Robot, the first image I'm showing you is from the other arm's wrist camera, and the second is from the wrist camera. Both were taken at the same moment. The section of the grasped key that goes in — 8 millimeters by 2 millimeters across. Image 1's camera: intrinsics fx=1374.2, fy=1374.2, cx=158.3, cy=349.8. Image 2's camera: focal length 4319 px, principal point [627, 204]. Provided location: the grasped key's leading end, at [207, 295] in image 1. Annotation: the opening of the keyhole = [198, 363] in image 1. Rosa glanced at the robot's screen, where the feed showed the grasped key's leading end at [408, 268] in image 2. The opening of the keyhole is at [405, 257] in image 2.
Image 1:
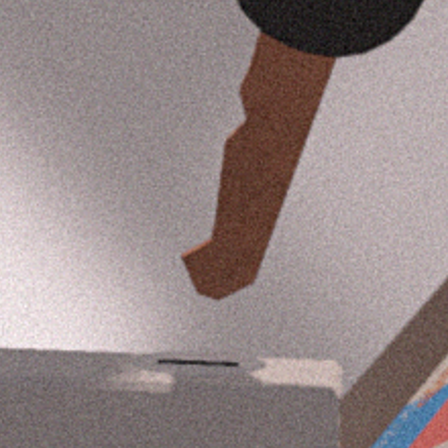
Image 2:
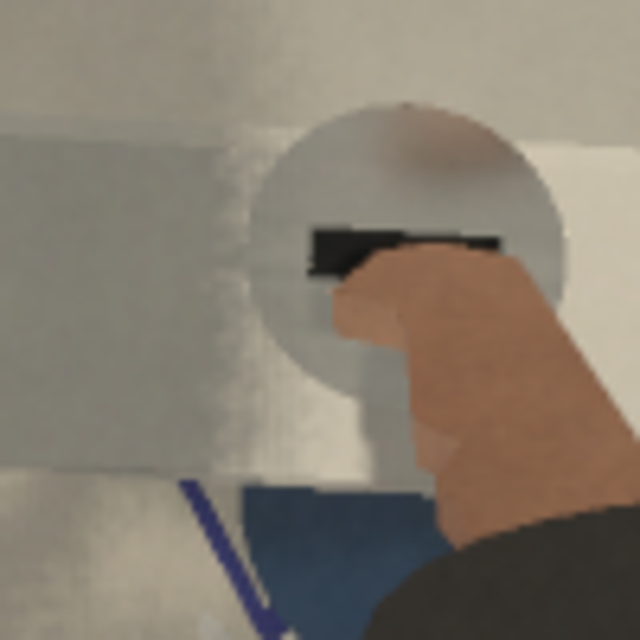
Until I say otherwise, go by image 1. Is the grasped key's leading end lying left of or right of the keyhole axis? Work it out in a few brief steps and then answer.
Leading end at [207, 295], keyhole at [198, 363]
Gap along the axis ≈ 6.8 mm
Pushed straight in, it lands at [206, 359]
Its miss has a component of 8.1 px right
Scale that way ≈ 9.71 px/mm
Offset = 8.1 / 9.71 = 0.8 mm
=> Right

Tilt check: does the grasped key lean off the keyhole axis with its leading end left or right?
Left

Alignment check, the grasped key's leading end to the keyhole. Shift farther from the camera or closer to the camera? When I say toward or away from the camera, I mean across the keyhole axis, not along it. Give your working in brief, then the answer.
Image 1: leading end at [207, 295], keyhole at [198, 363]
Image 2: leading end at [408, 268], keyhole at [405, 257]
Let g be the gap along the axis, d the offset away from image 1's camera, and s the offset to the right in image 1
s ≈ 0.8 mm
In image 1 it looks 7.0 mm out along the axis: 0.98 g + 0.18 d = 7.0
In image 2 it looks 0.4 mm out along the axis: 0.35 g - 0.9 d - 0.27 s = 0.4
Solving: g = 6.8 mm, d = 2.0 mm
=> Closer

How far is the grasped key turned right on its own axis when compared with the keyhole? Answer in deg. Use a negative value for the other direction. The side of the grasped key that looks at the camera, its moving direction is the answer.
7

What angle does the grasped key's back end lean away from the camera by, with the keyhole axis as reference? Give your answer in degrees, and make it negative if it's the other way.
-5

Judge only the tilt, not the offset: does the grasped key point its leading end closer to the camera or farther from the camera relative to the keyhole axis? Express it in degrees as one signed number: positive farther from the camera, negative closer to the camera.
5

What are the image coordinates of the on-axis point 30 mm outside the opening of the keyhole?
[204, 64]

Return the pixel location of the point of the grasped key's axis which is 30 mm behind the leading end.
[309, 10]

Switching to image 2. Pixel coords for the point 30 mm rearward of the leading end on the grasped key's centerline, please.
[609, 597]

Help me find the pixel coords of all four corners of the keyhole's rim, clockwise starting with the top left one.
[309, 225], [503, 237], [501, 289], [308, 278]

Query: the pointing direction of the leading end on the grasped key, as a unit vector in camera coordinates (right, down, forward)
[-0.28, -0.37, 0.88]

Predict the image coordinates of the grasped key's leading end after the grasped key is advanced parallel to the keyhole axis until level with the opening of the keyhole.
[421, 214]

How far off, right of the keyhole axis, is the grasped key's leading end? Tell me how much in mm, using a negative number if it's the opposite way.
0.2
